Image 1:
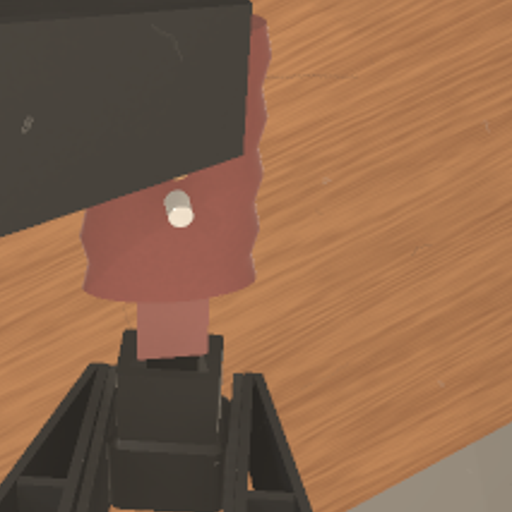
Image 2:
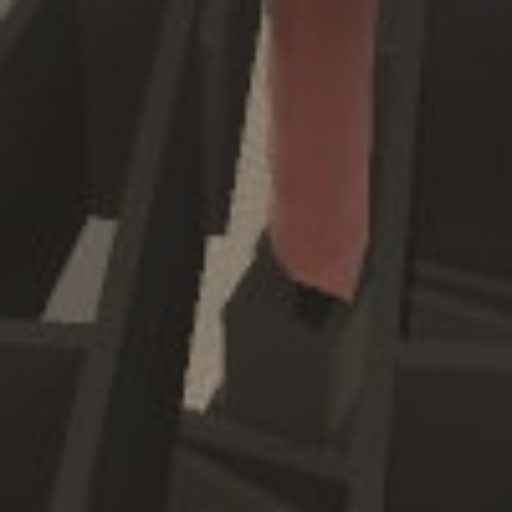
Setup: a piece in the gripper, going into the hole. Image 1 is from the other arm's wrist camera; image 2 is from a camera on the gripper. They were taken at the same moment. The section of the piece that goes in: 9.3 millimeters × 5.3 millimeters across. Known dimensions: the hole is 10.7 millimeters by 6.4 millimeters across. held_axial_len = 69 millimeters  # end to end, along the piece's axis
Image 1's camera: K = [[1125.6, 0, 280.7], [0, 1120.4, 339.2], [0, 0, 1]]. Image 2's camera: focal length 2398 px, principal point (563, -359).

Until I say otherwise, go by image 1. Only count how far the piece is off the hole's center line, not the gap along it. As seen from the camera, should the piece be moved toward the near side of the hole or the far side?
far

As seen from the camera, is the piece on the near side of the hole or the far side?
near

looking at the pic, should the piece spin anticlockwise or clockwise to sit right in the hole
clockwise

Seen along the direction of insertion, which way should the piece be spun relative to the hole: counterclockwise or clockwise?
It should be spun clockwise.

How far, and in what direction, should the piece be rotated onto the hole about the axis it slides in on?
13 degrees clockwise
